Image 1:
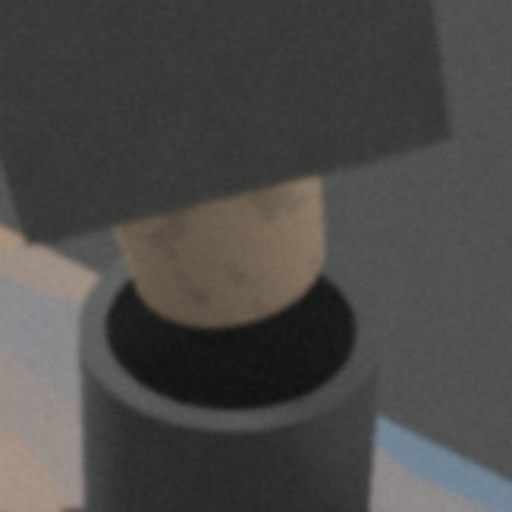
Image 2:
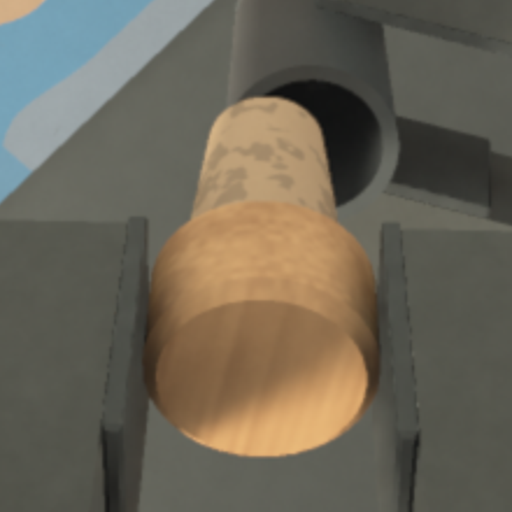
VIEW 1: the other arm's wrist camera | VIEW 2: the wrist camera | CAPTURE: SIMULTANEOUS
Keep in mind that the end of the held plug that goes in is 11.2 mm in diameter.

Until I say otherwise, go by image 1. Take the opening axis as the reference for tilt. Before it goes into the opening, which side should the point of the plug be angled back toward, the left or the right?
It should be angled back toward the left.

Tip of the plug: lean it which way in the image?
Left

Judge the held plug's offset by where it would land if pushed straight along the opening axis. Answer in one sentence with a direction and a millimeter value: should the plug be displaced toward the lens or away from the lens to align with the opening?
It should be displaced 4 mm toward the lens.

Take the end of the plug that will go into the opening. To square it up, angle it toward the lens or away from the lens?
Toward the lens

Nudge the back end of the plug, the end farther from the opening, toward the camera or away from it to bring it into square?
Away from it

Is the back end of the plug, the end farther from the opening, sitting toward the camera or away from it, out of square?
Toward the camera
